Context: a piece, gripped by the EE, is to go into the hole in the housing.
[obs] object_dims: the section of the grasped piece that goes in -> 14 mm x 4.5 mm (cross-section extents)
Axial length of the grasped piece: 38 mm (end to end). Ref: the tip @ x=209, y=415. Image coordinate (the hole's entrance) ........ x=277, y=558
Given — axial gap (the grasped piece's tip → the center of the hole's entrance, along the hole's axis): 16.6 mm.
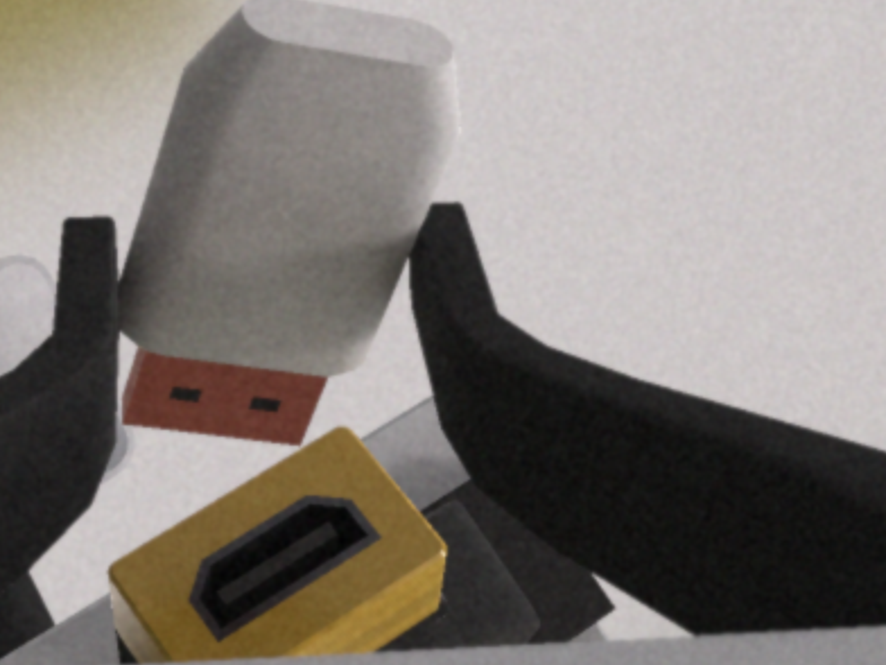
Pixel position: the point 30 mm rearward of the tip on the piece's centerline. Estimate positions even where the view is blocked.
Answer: x=317, y=117
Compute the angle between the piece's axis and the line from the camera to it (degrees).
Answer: 45 degrees
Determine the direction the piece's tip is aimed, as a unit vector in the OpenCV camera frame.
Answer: [-0.26, 0.77, 0.58]
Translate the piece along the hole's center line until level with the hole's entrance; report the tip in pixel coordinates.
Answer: x=214, y=520
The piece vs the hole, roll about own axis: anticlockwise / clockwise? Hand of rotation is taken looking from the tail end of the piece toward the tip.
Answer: Clockwise
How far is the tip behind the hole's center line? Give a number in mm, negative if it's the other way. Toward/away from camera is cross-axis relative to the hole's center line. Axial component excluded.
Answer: 3.6
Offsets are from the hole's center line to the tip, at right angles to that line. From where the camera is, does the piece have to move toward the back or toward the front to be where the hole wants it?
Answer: front
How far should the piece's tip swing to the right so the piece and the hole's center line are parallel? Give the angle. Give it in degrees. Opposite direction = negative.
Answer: 16
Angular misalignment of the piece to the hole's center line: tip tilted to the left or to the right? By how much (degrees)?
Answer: Left, 16 degrees
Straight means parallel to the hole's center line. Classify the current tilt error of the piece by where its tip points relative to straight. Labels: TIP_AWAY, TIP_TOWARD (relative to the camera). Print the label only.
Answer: TIP_TOWARD
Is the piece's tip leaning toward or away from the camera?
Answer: It's leaning toward the camera.
